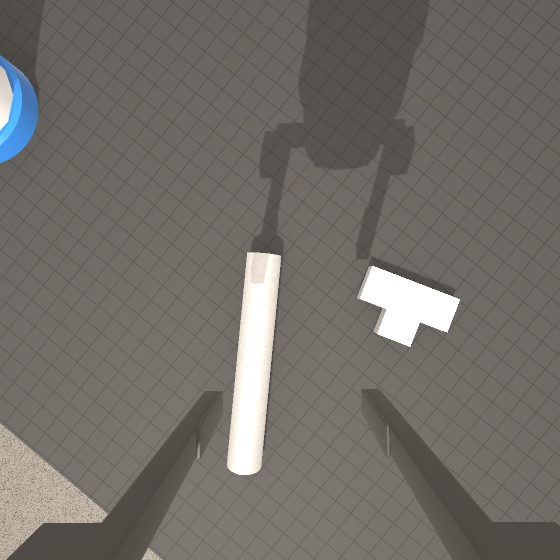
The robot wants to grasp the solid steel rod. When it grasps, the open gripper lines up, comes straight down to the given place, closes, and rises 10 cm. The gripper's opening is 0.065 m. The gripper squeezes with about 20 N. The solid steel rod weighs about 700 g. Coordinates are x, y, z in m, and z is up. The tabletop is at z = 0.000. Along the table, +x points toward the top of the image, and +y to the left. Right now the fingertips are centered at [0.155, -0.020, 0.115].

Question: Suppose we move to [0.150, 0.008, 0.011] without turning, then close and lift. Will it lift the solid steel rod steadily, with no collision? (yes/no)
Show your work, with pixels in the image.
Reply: Open fingertips: [213, 362] and [296, 361]
Their height above the table: 0.011 m
Way in: clear.
The fingers overlap it by 0.015 m from their tips.
Width at the pads: 0.027 m
Once gripped, the pads press on it about 5° from head-on.
Weight: about 700 g
Center of mass: [254, 359], 0.002 m horizontally from the middle of where it's gripped
The pads can hold that.
Answer: yes

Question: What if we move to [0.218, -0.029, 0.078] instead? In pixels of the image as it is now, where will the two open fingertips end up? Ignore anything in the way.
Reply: [251, 272] and [364, 270]

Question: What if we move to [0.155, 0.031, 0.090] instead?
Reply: [139, 385] and [257, 384]

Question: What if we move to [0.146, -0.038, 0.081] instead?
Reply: [266, 398] and [381, 396]

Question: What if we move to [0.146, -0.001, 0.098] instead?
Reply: [192, 408] and [317, 407]

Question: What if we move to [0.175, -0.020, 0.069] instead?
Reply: [237, 344] and [344, 342]

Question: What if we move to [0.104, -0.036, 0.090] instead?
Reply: [260, 482] and [381, 481]

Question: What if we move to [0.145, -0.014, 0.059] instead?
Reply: [231, 387] and [333, 386]

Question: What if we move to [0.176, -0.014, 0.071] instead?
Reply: [228, 342] and [336, 340]
